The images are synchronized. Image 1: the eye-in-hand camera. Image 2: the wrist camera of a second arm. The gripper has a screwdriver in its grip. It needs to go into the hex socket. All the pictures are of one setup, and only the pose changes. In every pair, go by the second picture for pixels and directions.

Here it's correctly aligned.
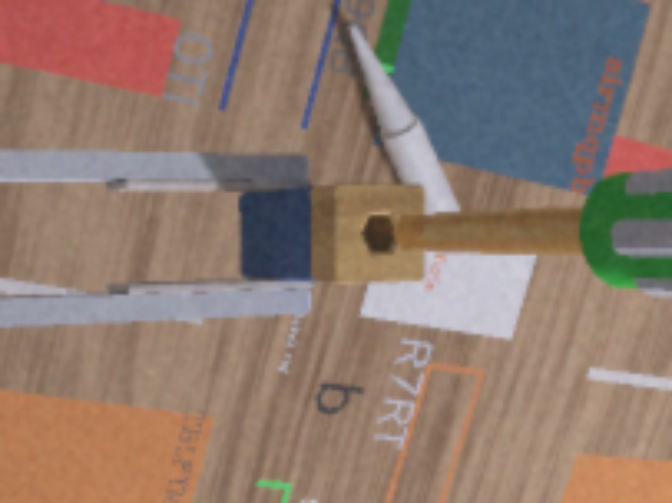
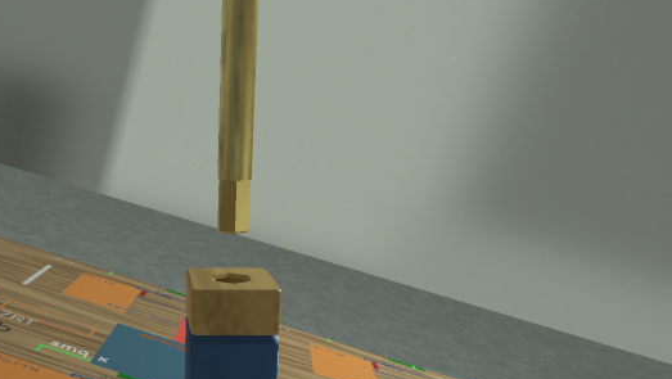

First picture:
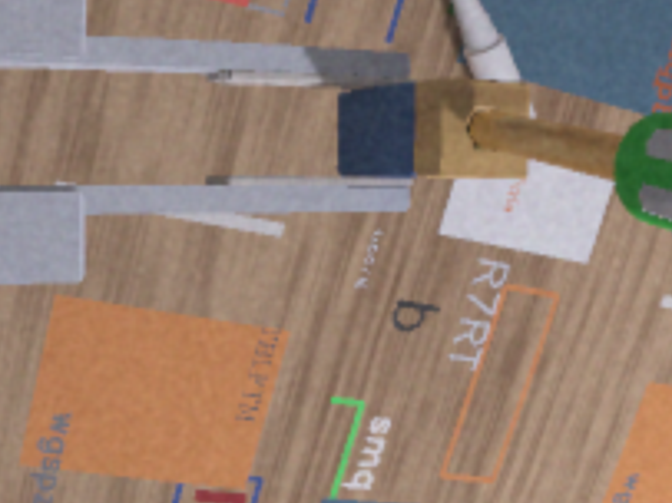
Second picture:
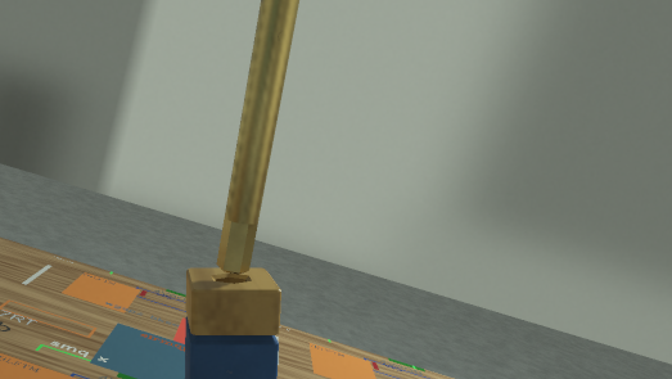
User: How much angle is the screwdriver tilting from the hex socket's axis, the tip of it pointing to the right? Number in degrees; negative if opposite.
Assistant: -8

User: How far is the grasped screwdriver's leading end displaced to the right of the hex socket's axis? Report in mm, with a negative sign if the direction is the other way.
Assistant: +0.2

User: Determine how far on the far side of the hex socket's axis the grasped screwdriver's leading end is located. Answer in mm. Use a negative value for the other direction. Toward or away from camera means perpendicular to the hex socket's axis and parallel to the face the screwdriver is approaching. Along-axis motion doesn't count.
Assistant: -1.4

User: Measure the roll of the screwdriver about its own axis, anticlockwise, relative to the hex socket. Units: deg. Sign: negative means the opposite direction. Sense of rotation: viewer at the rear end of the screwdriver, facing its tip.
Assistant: +18
